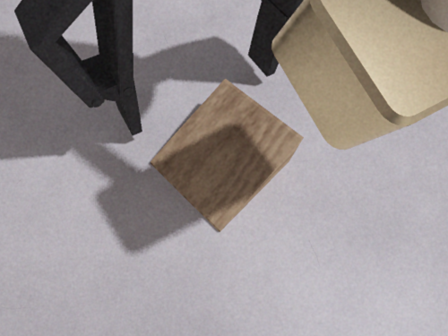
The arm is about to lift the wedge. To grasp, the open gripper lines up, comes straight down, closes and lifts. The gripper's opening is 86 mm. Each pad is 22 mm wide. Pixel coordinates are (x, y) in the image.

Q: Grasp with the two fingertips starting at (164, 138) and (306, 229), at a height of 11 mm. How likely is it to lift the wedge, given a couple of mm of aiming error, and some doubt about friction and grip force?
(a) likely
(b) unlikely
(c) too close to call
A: c
